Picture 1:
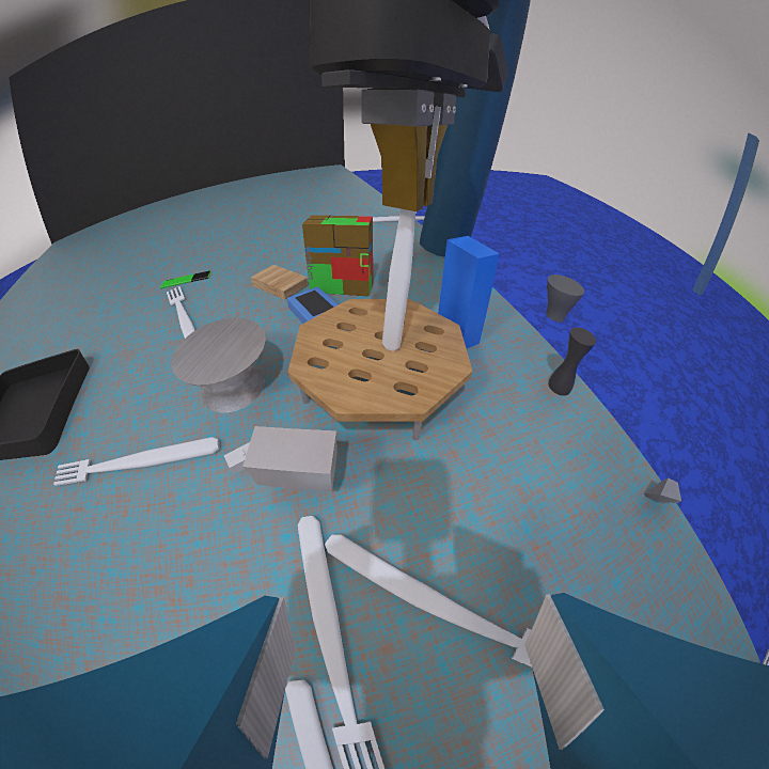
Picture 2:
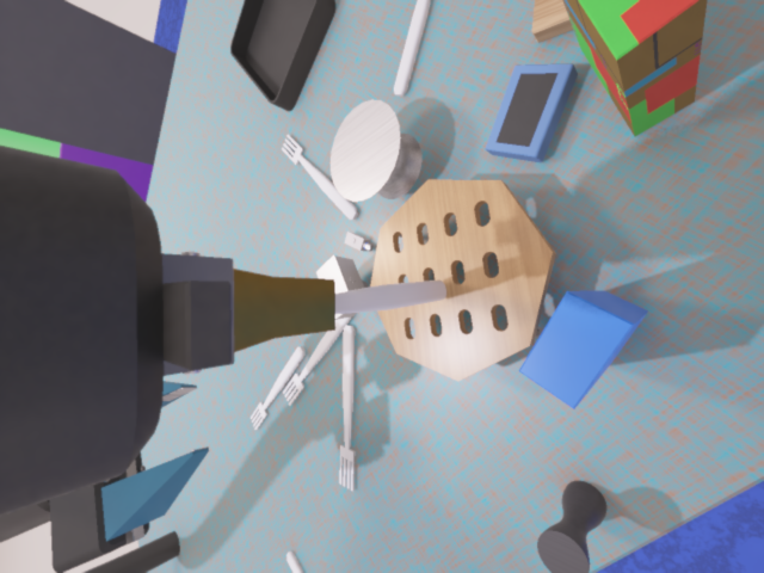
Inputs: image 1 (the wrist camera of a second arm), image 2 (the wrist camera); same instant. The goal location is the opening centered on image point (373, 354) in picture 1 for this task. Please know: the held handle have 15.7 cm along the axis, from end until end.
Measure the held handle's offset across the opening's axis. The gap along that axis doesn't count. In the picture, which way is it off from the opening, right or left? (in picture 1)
right
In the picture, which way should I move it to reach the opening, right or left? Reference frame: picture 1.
left
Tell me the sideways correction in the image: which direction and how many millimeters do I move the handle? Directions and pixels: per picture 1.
Left, 11.9 mm
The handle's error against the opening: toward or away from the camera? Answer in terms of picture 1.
Away
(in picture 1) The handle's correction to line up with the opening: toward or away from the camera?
Toward
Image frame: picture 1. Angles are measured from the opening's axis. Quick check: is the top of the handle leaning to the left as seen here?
No.
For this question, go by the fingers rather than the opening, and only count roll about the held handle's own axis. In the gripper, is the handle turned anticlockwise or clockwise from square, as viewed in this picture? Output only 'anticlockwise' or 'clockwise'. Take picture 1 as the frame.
anticlockwise
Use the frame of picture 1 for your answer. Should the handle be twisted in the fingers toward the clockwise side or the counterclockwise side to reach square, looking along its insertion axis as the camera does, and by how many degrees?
the clockwise side, 9.6 degrees
